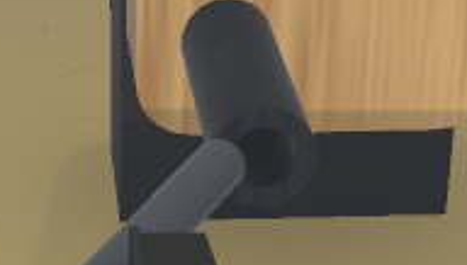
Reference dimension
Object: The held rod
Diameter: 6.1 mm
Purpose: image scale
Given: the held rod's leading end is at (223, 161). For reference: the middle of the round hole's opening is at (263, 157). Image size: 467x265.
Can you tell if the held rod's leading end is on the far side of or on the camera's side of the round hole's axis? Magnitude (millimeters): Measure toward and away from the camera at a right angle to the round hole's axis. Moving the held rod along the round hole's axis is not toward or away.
2.5 mm to the camera's side

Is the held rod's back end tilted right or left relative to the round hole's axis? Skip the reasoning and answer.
left
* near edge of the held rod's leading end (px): (218, 142)
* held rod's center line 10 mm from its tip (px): (191, 194)
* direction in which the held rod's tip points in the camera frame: [0.42, -0.43, 0.80]
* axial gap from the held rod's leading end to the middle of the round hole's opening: 3.2 mm
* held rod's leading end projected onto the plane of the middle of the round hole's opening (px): (220, 150)
